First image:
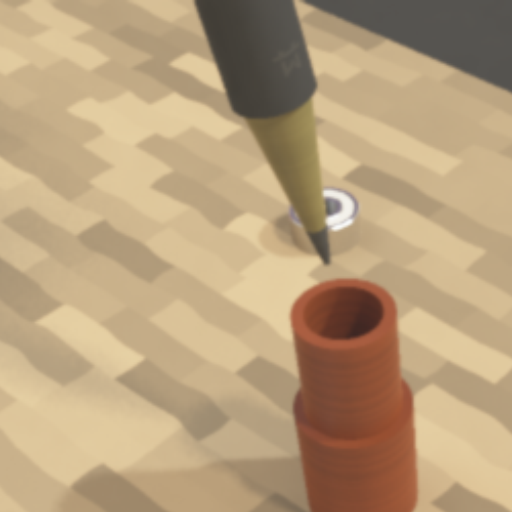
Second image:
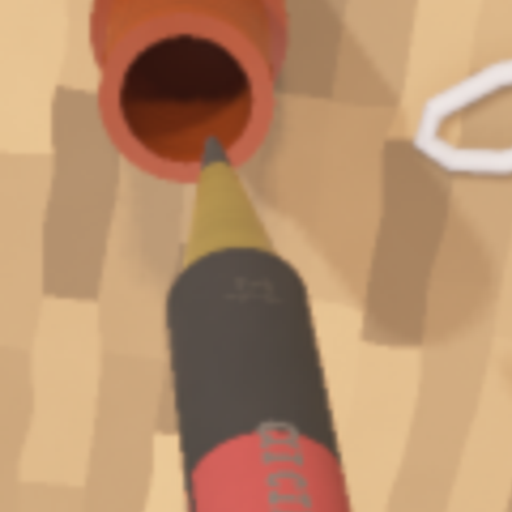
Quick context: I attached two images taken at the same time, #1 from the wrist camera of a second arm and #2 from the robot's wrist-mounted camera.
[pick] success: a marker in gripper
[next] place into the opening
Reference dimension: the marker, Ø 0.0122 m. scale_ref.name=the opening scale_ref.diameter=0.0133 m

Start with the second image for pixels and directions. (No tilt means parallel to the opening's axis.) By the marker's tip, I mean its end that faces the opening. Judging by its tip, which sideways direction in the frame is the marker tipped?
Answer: Left

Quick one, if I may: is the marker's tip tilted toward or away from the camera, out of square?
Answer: Toward

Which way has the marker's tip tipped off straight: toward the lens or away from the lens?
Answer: Toward the lens, by 8°.

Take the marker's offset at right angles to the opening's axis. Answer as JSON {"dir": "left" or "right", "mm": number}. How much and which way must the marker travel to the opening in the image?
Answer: {"dir": "left", "mm": 2.6}

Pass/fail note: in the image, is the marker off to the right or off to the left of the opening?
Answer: Off to the right
